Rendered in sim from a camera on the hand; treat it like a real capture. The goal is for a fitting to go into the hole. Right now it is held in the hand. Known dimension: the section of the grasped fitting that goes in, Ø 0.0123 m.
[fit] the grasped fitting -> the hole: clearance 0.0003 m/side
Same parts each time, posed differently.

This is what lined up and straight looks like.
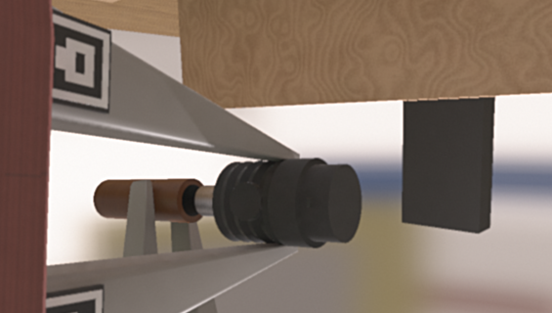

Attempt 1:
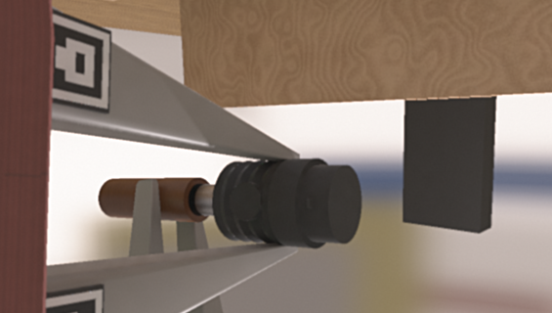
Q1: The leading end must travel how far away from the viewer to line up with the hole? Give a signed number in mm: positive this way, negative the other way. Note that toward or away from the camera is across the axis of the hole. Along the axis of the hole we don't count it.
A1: -0.1

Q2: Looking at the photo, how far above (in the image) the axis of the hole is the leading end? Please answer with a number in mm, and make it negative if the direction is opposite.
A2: 0.0

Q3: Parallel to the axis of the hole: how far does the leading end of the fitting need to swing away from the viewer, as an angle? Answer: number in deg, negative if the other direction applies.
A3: 0

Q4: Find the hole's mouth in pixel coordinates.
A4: (199, 199)

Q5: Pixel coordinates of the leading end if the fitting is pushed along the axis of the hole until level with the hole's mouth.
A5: (199, 199)

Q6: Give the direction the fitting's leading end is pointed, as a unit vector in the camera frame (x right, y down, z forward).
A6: [-0.85, -0.01, 0.53]

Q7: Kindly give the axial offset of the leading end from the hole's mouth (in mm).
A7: 2.8 mm

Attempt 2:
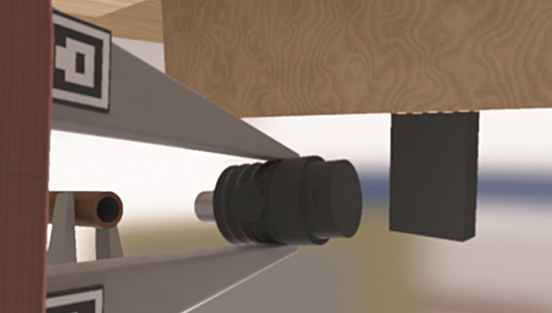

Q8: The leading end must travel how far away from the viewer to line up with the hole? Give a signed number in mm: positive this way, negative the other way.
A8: 6.1

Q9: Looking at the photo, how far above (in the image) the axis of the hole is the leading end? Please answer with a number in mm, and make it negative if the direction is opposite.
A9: 2.7

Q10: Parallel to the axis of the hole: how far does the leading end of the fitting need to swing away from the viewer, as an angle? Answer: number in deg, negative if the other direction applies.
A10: 1

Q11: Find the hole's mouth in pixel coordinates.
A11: (108, 209)

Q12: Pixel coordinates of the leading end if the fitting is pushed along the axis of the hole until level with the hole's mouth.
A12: (97, 203)

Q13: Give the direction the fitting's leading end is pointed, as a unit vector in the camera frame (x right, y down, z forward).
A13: [-0.86, 0.06, 0.50]

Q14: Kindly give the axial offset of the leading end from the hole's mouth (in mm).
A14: 64.5 mm

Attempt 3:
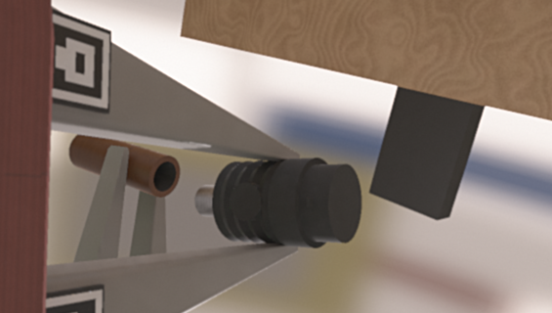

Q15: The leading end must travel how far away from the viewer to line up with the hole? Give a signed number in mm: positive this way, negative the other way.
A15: 0.6

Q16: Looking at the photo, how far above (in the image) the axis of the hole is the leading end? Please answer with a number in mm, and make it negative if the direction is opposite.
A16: -3.9

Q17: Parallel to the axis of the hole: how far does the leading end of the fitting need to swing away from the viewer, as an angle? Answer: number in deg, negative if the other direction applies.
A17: -6

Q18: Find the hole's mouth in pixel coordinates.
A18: (165, 176)

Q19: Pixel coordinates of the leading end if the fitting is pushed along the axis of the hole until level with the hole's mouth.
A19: (161, 185)

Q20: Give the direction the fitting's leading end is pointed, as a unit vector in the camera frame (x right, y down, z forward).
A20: [-0.85, 0.00, 0.53]

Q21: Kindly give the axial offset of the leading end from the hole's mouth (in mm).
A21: 23.7 mm

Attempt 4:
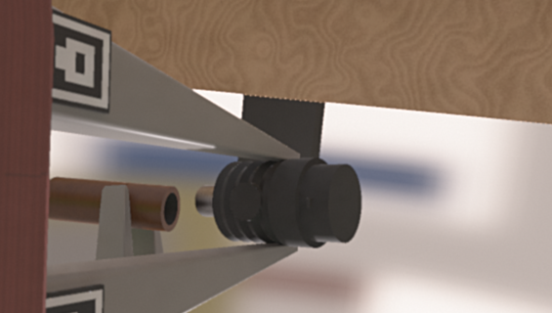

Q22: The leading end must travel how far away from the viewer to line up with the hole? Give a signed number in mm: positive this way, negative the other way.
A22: -2.3

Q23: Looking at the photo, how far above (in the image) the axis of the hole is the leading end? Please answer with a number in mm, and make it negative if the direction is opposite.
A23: 4.4

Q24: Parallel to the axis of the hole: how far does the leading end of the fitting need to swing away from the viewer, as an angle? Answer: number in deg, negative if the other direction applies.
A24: -21

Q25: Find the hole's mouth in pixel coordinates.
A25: (171, 208)

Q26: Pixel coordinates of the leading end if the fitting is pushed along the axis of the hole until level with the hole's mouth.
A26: (174, 198)

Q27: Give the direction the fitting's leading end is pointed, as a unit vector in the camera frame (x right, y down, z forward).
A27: [-0.85, 0.00, 0.53]

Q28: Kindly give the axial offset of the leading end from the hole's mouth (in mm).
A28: 12.7 mm

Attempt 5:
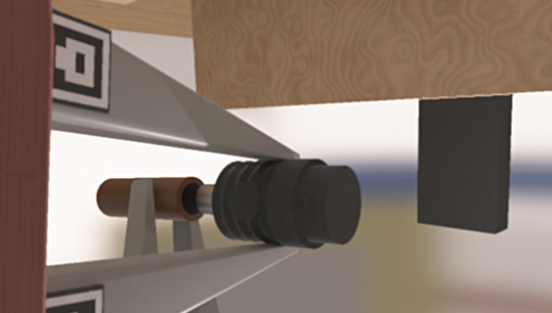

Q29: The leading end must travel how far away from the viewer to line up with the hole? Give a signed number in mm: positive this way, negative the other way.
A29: -1.7

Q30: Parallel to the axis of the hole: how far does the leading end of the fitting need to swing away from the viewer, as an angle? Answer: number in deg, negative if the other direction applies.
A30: 0

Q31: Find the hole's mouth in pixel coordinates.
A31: (193, 198)

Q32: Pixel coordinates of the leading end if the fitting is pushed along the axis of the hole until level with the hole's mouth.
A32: (196, 198)

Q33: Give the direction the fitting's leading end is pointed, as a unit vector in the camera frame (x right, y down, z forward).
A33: [-0.83, -0.02, 0.55]

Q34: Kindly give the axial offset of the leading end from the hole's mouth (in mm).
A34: 5.4 mm
